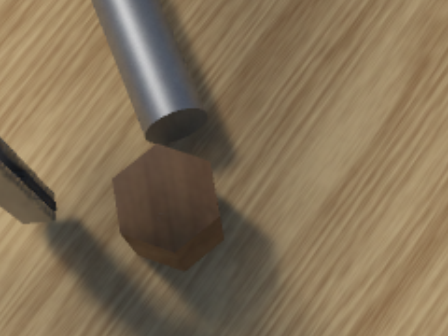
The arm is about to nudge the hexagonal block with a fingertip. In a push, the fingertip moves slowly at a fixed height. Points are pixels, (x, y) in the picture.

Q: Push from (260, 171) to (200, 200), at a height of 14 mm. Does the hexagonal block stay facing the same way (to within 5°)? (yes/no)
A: yes
